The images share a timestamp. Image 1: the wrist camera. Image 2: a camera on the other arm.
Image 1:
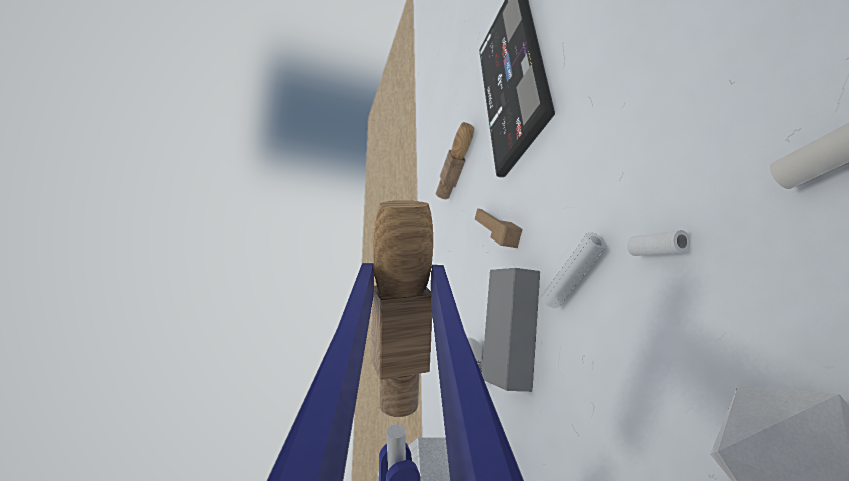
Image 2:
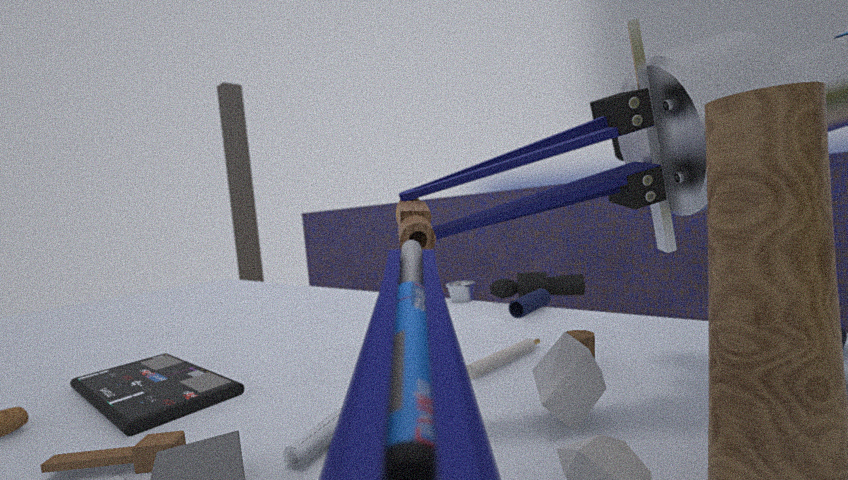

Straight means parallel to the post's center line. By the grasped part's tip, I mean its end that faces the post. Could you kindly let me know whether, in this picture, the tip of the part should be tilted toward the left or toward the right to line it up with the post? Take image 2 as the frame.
The tip should be tilted toward the left.
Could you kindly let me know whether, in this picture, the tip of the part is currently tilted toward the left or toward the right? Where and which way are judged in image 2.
The tip is tilted toward the right.
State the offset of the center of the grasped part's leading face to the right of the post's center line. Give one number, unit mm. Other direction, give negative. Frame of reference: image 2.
3
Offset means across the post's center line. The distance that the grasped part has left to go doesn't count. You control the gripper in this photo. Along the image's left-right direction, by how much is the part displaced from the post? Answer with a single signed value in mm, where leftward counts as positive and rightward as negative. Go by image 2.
-3 mm
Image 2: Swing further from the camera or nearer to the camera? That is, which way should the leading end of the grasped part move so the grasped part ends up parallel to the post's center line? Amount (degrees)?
4 degrees further
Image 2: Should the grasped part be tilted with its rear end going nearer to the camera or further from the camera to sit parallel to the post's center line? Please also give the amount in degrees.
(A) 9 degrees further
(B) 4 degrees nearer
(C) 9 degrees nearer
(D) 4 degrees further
B
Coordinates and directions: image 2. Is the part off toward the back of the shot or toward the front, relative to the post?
Toward the back
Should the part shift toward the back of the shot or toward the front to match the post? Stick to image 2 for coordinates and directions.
Toward the front
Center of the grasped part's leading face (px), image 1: (399, 404)
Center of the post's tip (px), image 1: (396, 431)
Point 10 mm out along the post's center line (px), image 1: (395, 409)
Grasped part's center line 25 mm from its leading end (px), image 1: (400, 341)
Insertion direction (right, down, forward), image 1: [0.01, 0.94, 0.34]
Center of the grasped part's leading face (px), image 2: (418, 239)
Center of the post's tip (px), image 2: (411, 249)
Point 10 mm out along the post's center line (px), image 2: (411, 240)
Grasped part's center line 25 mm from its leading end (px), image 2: (414, 226)
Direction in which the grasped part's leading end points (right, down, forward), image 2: [0.08, 0.23, -0.97]
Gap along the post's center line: 14 mm
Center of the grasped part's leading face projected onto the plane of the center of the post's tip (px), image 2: (418, 251)
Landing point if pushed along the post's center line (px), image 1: (400, 435)
